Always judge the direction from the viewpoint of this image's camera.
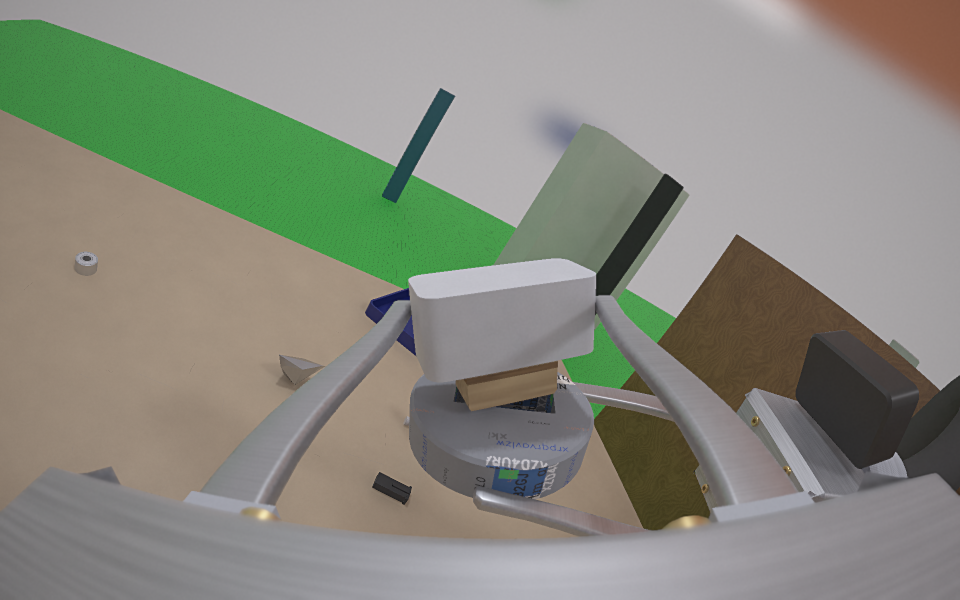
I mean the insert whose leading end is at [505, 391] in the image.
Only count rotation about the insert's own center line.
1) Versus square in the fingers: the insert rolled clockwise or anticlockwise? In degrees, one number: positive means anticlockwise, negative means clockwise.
21
